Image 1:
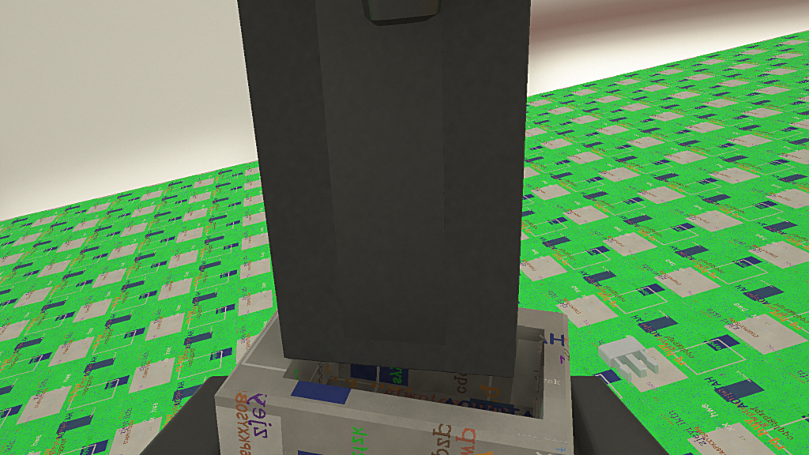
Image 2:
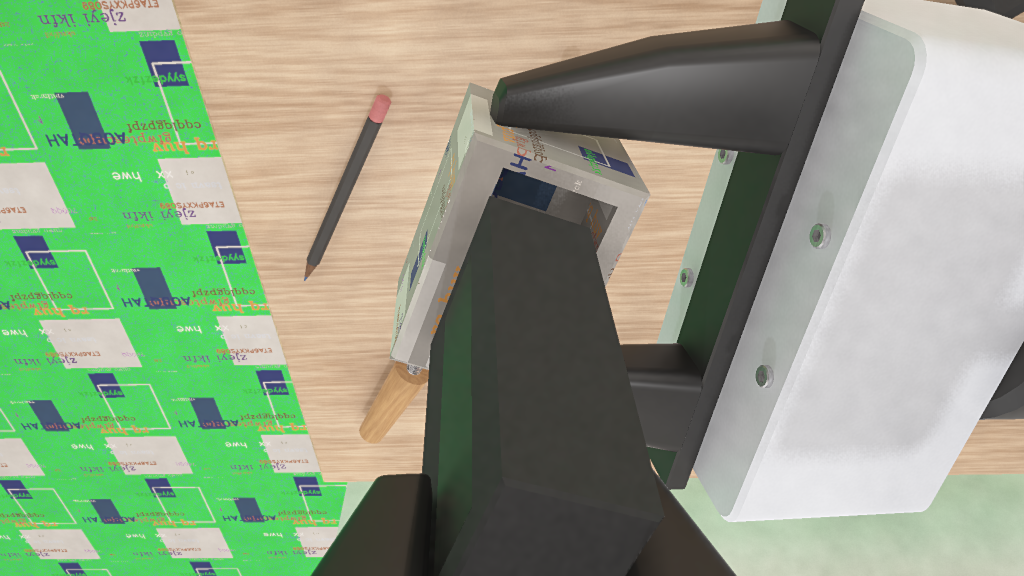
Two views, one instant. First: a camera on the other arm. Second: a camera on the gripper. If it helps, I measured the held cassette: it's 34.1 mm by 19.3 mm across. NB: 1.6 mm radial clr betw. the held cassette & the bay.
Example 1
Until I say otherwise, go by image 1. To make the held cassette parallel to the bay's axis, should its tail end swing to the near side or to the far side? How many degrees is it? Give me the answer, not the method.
near side, 1 degree

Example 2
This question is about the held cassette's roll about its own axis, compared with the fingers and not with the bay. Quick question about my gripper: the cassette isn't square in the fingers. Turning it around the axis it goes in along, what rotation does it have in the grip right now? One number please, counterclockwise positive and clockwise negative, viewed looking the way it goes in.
-22°

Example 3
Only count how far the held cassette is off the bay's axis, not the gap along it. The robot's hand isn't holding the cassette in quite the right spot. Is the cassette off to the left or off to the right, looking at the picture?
It's off to the left.

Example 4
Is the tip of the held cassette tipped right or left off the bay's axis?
right

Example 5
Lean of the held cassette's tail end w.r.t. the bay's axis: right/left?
left

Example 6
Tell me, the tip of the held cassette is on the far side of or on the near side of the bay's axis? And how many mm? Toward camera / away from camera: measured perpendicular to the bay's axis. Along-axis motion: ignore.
far side, 2.8 mm

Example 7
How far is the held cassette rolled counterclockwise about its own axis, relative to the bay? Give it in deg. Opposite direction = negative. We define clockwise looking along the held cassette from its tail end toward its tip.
1

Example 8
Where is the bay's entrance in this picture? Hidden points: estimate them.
(422, 351)

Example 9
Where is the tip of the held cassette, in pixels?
(407, 333)

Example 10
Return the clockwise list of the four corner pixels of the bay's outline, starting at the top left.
(329, 299), (544, 329), (543, 419), (282, 377)

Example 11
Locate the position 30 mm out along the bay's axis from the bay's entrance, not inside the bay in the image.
(432, 170)

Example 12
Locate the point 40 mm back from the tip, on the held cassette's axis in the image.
(397, 81)

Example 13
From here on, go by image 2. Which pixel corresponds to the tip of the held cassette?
(507, 286)

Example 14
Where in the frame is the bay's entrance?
(523, 274)

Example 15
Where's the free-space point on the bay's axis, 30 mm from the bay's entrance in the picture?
(538, 361)

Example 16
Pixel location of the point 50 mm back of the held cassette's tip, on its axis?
(520, 478)

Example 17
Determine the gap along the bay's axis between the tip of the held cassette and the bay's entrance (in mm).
1.3 mm

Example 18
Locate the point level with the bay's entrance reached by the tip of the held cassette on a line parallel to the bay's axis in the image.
(506, 283)

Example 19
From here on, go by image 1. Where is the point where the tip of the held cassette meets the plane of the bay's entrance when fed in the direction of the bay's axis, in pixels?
(407, 340)
